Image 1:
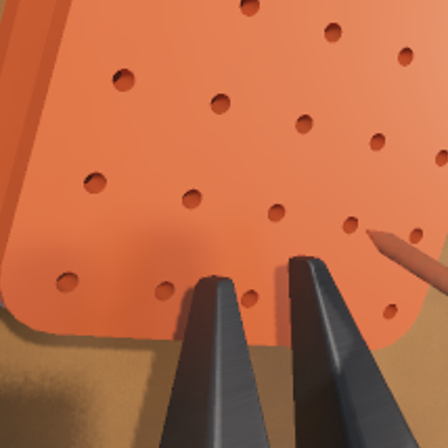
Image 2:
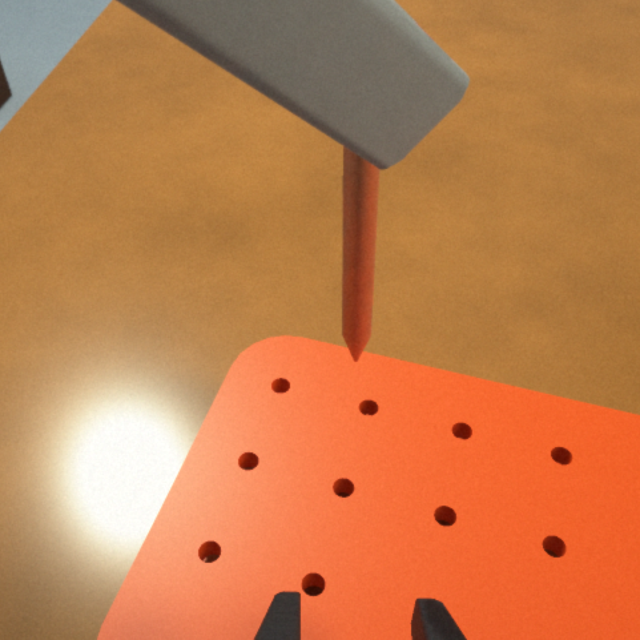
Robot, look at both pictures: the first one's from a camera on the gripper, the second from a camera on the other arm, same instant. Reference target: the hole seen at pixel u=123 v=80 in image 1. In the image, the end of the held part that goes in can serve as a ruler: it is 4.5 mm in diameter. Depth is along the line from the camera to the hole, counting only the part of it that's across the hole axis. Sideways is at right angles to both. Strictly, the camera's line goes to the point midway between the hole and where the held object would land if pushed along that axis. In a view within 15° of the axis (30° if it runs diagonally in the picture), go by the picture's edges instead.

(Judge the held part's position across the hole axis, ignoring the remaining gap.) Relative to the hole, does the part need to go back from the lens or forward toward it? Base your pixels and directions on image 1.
Forward toward the lens, 28 mm.
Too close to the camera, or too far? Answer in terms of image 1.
Too far.
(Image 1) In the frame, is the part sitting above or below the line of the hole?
Below
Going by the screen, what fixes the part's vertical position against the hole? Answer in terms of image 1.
Bring it higher
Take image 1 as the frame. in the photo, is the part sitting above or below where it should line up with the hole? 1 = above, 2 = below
2
